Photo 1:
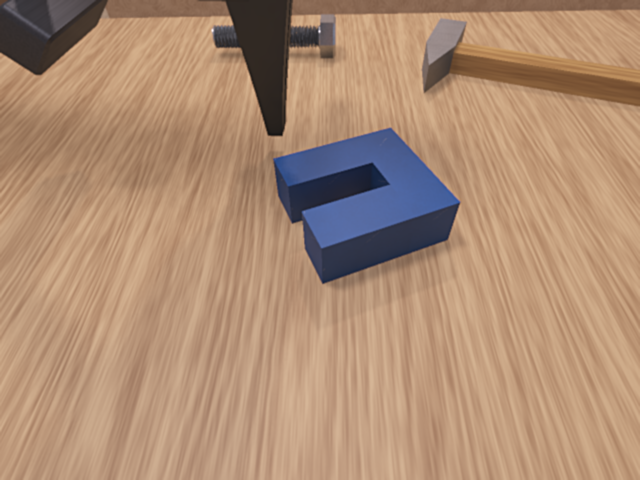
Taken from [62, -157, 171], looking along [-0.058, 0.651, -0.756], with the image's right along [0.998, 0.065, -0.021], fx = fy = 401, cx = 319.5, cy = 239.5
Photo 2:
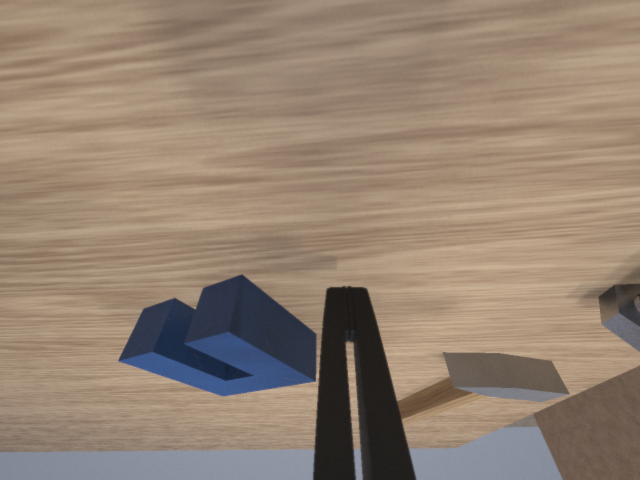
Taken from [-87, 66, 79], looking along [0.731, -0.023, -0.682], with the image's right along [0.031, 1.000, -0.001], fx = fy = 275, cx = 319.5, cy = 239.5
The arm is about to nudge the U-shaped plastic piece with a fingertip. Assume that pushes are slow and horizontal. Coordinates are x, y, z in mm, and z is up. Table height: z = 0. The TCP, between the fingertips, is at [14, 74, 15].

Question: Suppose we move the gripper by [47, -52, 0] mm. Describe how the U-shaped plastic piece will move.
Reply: It slides along with almost no turn.

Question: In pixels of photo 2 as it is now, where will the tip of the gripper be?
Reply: [249, 339]
